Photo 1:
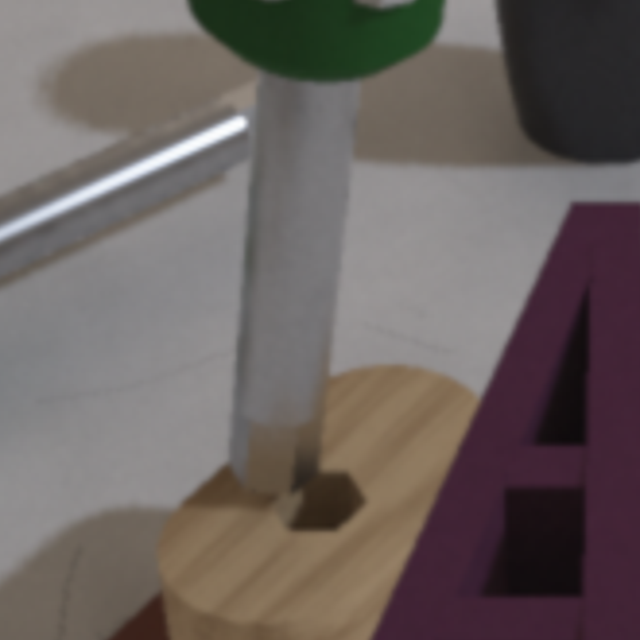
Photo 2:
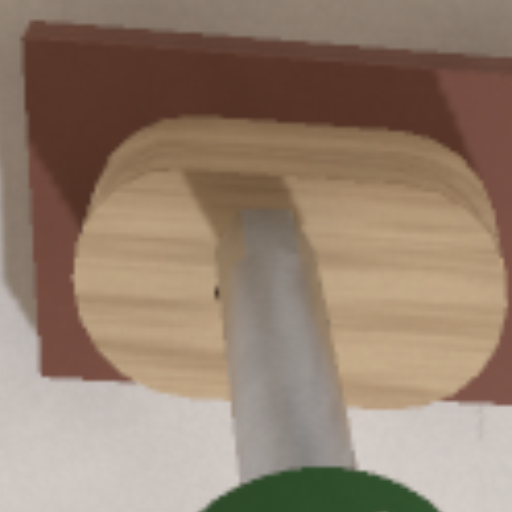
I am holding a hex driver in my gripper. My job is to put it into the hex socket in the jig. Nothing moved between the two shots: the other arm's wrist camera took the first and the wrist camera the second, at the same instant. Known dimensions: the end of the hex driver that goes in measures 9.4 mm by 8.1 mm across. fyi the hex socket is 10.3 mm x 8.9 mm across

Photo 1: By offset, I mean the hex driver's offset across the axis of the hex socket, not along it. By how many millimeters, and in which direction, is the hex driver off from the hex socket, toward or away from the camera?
3.4 mm away from the camera
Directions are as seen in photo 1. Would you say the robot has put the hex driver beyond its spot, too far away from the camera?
Yes
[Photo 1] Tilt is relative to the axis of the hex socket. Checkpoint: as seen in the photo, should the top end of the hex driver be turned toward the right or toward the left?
left
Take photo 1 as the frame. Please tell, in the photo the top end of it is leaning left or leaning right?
right
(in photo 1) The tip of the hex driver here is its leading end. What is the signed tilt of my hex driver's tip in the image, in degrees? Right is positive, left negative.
-9°
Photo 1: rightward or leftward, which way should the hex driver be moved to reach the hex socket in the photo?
rightward
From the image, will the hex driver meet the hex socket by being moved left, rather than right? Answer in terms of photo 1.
No
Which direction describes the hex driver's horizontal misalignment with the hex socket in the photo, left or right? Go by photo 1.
Left
